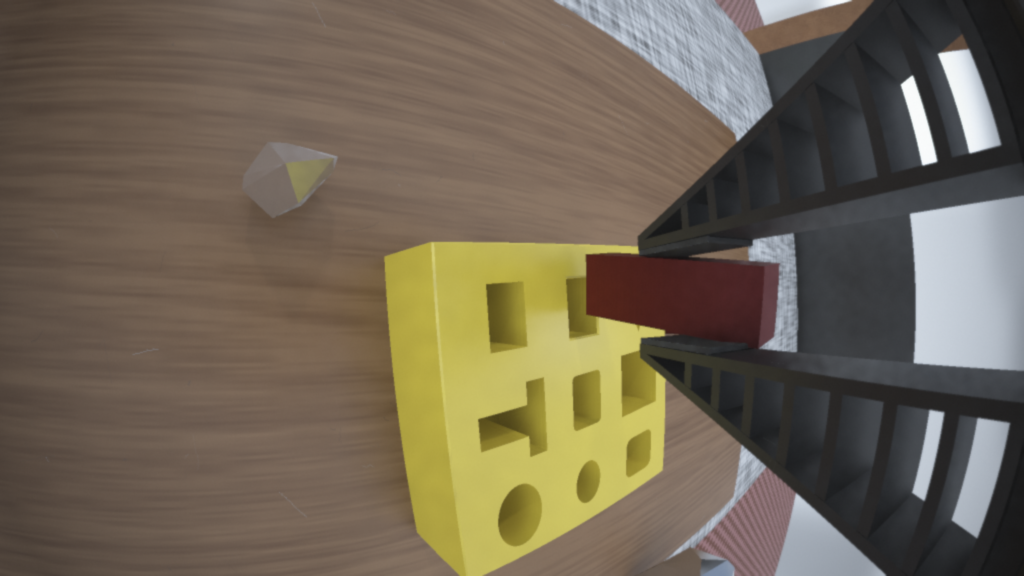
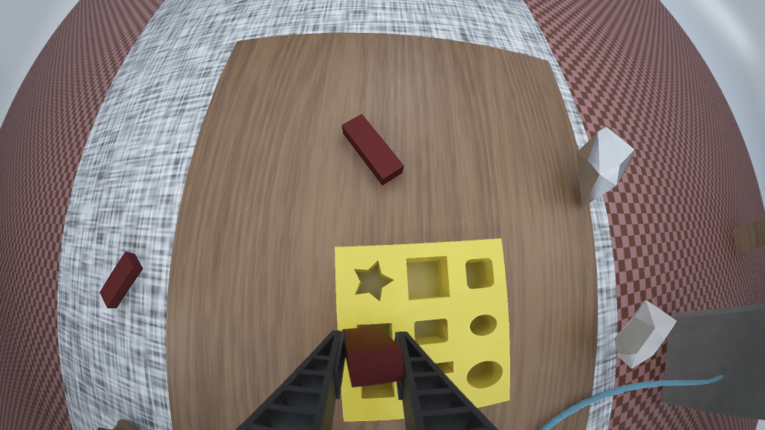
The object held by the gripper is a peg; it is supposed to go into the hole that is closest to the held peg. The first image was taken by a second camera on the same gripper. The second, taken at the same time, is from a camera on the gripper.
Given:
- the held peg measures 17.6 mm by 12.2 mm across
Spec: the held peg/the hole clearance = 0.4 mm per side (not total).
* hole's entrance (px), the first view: (583, 306)
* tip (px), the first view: (599, 282)
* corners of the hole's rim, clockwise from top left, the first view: (567, 278), (595, 276), (598, 333), (570, 338)
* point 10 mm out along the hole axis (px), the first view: (608, 306)
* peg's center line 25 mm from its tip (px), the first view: (671, 291)
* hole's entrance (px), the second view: (374, 336)
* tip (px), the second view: (360, 339)
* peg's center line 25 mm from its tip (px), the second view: (366, 350)
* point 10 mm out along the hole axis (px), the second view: (375, 339)
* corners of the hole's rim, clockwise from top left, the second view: (356, 324), (391, 323), (392, 346), (358, 348)
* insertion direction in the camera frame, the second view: [-0.03, 0.27, 0.96]
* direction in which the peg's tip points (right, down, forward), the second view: [-0.17, 0.25, 0.95]
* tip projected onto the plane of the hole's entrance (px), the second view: (361, 337)
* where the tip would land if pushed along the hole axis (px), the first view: (581, 283)
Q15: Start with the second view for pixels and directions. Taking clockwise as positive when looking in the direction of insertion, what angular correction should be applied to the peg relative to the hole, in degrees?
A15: 3°
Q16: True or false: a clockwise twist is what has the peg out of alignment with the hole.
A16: False
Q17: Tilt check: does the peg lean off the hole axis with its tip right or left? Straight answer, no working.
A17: left
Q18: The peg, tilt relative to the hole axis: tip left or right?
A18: left
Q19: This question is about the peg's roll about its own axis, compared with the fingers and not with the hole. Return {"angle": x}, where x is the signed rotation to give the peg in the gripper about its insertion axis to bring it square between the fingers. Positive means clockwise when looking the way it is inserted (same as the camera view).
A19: {"angle": 6}
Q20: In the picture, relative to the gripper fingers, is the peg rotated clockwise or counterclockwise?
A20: It's rotated counterclockwise.
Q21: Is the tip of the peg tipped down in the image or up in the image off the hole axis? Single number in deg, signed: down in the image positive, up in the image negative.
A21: -1
